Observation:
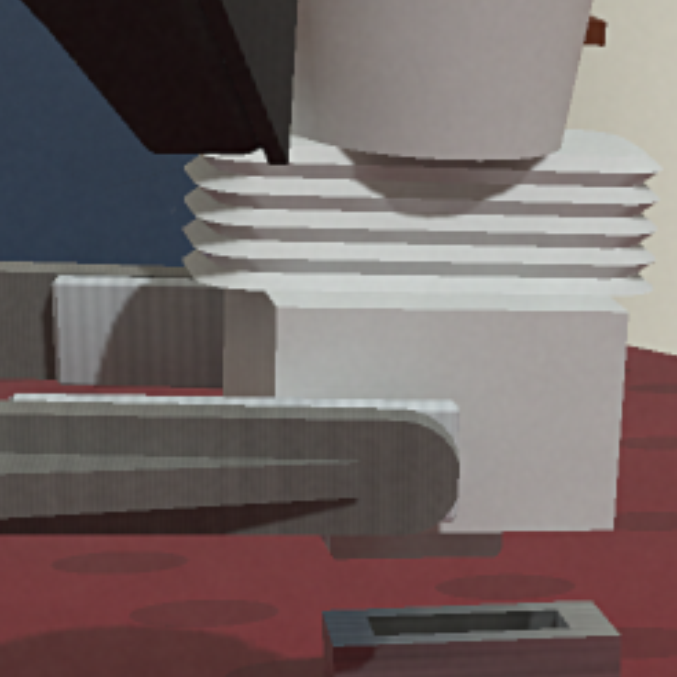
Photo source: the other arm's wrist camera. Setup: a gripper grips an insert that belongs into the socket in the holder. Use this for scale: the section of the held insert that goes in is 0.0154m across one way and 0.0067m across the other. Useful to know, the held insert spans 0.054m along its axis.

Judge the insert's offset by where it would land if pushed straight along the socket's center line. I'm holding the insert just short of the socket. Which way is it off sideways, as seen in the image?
Left.

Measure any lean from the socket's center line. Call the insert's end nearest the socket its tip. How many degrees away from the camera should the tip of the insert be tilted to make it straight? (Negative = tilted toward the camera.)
-8°

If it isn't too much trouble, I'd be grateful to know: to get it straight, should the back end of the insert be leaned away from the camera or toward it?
Away

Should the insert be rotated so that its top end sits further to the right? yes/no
no
